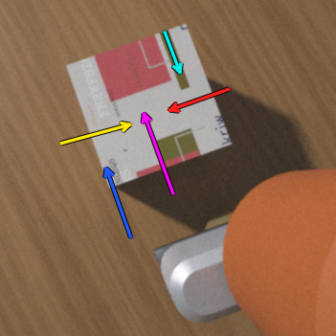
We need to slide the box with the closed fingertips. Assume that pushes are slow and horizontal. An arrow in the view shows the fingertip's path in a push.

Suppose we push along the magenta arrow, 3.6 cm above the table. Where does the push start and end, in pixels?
From (173, 193) to (144, 114)

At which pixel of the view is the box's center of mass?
(144, 114)

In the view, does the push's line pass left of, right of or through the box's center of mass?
Through it

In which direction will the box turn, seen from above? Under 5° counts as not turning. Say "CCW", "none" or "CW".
none
